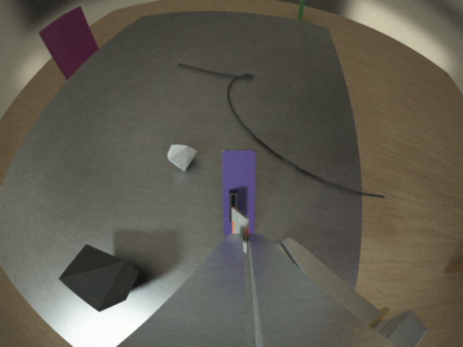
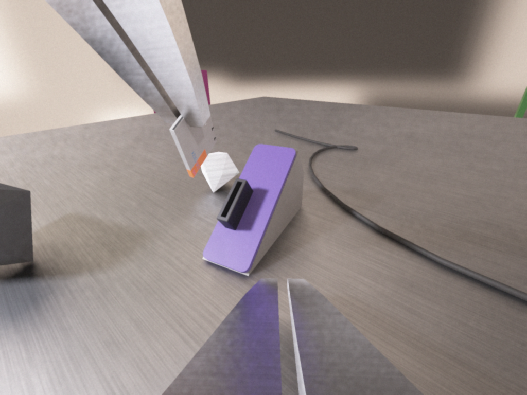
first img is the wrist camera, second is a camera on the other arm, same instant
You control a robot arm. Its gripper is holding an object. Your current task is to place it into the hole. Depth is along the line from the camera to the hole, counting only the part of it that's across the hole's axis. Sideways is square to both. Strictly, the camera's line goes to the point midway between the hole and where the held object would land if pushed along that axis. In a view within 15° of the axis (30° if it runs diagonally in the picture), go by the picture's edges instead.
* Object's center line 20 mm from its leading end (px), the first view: [241, 230]
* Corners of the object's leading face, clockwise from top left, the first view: [231, 206], [234, 206], [234, 235], [232, 236]
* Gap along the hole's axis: 38.6 mm
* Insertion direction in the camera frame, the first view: [0.01, -0.14, 0.99]
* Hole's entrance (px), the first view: [233, 208]
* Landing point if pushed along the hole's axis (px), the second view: [232, 196]
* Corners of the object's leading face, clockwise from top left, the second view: [213, 140], [216, 141], [193, 178], [189, 176]

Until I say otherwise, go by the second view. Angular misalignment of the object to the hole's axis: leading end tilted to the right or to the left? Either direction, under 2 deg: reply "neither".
Left

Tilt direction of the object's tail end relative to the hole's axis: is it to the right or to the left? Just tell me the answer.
Right
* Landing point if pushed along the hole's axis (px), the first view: [233, 206]
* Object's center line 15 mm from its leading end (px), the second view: [197, 138]

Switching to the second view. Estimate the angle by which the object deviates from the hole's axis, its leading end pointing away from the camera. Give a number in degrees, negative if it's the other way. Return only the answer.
11.5
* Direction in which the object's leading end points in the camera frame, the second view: [-0.01, 0.48, 0.88]
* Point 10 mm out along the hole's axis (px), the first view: [233, 211]
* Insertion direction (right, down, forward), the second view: [0.28, 0.49, 0.83]
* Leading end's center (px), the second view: [203, 158]
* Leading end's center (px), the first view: [233, 221]
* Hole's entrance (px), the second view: [231, 198]

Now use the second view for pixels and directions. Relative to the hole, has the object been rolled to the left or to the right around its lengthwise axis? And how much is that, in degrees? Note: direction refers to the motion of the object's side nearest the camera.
0.0 deg
